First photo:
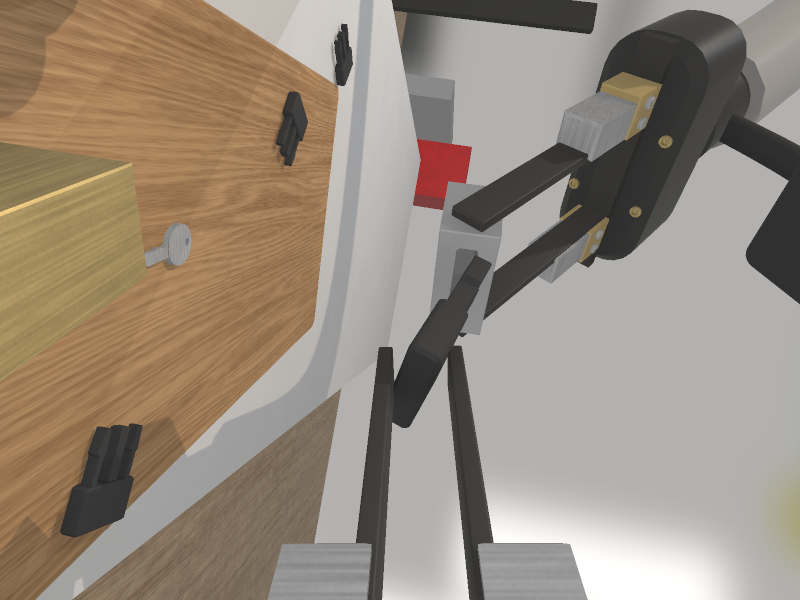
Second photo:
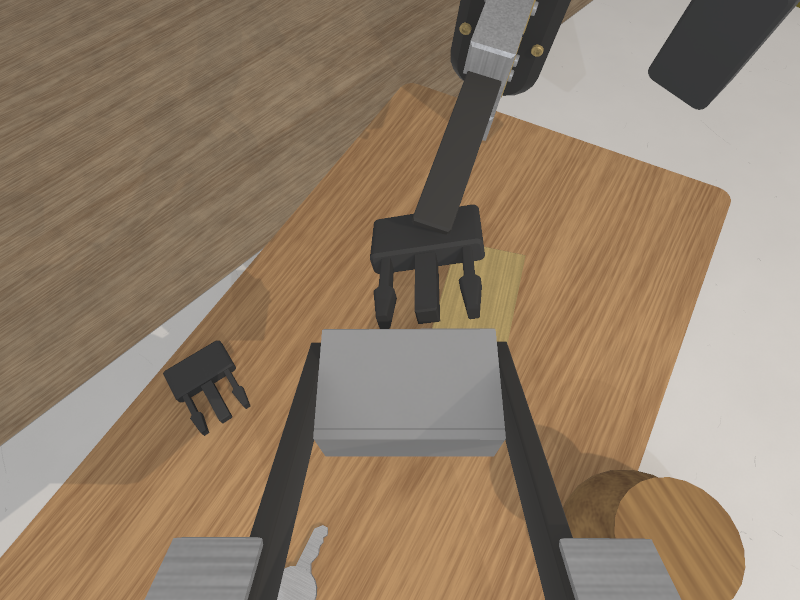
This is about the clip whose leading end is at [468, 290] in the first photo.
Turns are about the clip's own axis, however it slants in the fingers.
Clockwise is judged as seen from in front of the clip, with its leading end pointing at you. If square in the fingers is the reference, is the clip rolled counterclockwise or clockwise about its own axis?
counterclockwise

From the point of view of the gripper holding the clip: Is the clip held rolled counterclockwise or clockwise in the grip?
clockwise

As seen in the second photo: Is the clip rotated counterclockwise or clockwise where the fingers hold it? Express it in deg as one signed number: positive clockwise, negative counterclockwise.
-17

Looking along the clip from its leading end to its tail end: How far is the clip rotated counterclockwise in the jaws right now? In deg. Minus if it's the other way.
17

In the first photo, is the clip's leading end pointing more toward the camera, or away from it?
away
